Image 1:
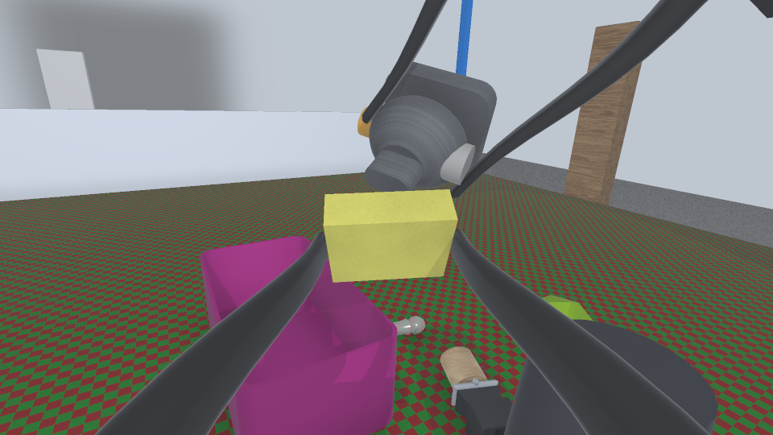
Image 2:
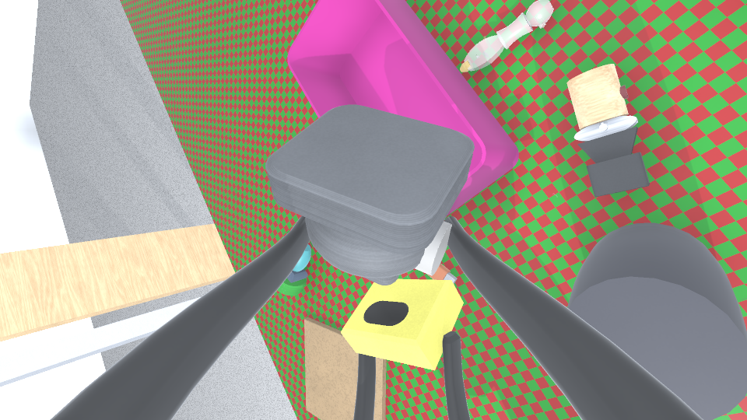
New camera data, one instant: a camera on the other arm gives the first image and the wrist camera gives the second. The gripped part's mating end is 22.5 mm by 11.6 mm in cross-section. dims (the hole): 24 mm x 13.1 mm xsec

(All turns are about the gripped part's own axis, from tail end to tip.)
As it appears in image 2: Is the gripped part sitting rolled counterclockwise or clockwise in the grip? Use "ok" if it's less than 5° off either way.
Clockwise

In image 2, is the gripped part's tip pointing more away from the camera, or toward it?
Away

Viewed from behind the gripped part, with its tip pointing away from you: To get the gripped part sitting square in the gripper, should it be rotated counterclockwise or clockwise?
Counterclockwise

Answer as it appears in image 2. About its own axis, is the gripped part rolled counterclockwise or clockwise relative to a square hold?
Clockwise
